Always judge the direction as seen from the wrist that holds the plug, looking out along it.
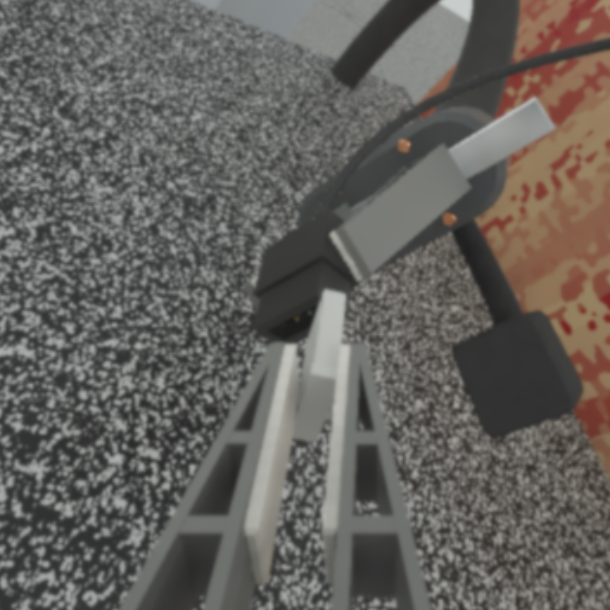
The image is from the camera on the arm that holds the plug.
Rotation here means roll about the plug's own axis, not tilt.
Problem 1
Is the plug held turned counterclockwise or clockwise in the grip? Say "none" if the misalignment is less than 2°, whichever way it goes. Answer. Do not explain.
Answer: clockwise
